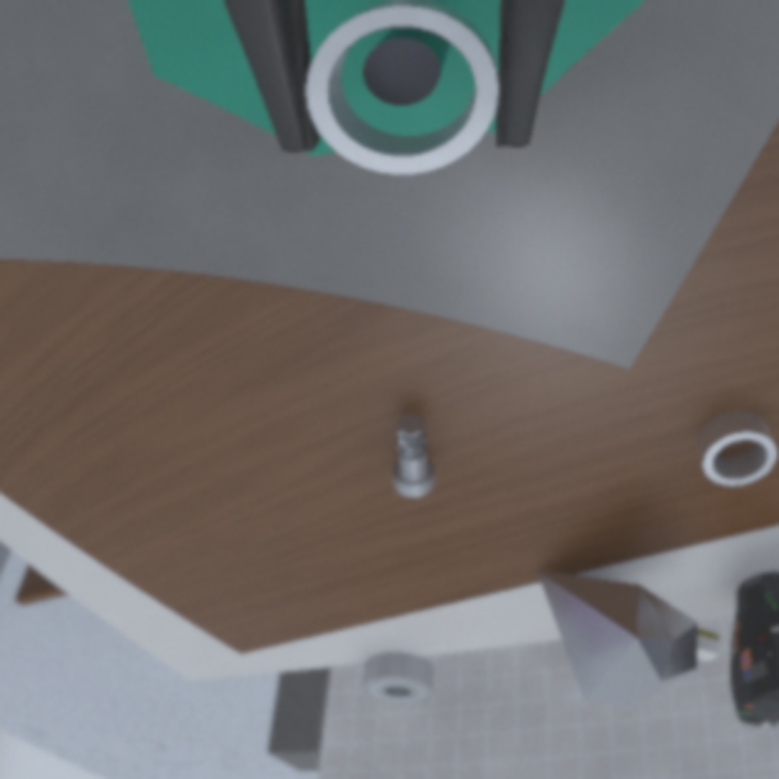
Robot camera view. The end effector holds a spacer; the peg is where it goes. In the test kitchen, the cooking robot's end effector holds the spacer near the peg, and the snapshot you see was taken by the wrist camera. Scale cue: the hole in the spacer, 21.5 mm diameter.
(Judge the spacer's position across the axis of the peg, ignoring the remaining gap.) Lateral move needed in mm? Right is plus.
-1.8 mm
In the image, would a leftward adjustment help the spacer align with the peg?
Yes
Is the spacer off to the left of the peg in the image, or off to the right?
It's off to the right.
